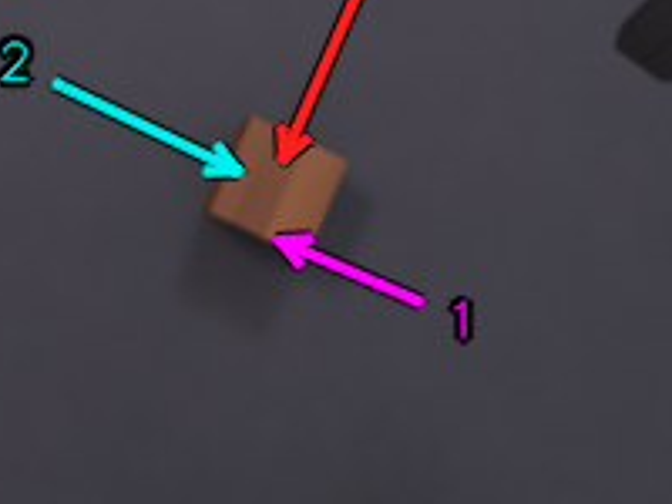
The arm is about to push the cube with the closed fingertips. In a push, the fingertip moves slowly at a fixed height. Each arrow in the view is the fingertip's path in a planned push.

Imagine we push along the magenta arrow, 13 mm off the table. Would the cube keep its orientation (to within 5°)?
No.
